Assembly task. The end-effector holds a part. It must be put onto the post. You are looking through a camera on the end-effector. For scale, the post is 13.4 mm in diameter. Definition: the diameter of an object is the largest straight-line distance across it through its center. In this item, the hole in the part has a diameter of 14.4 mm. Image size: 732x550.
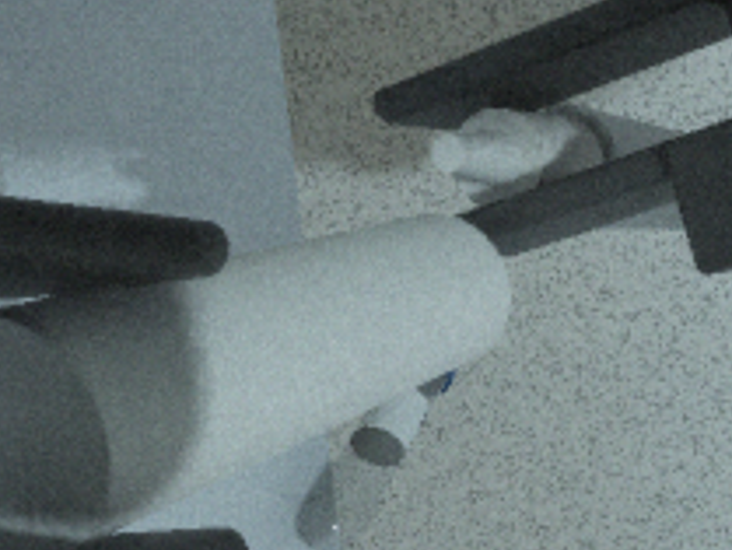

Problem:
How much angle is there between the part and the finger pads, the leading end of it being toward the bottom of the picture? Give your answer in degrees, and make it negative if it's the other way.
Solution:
-12
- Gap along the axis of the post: 1 mm
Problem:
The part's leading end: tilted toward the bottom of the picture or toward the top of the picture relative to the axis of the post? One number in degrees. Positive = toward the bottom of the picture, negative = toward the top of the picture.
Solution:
-8
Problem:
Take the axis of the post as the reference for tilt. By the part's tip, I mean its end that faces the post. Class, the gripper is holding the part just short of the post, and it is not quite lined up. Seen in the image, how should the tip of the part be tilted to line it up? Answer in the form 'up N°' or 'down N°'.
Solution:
down 8°
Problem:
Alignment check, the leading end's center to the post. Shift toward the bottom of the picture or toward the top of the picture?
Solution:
Up
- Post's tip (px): (448, 153)
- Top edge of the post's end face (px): (448, 134)
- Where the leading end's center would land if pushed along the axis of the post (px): (447, 289)
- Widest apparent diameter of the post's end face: 37 px
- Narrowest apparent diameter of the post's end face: 33 px
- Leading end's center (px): (441, 289)
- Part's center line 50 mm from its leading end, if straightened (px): (38, 328)
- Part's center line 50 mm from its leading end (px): (47, 425)
